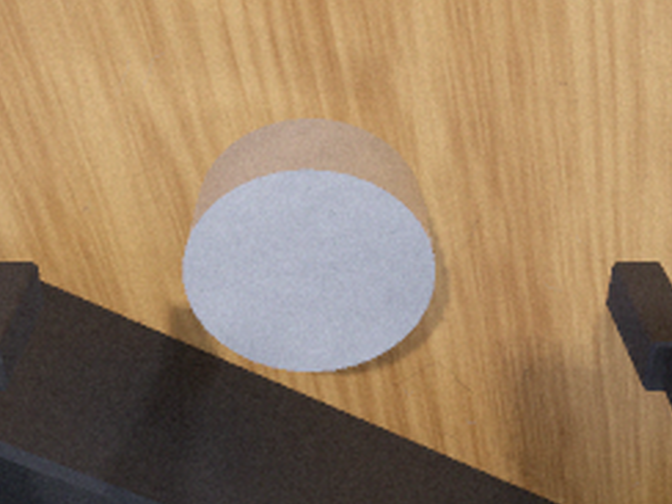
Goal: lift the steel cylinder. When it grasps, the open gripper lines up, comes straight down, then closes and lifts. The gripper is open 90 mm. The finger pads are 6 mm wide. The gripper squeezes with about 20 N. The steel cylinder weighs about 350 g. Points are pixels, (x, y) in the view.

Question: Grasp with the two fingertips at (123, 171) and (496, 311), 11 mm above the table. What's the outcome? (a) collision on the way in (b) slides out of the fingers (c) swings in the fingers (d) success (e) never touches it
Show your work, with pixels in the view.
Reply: Way in: clear.
The fingers overlap it by 10 mm from their tips.
Width at the pads: 52 mm
Once gripped, the pads press on it head-on.
Weight: about 350 g
Center of mass: (309, 245), 2 mm horizontally from the middle of where it's gripped
The pads can hold that.
Answer: d
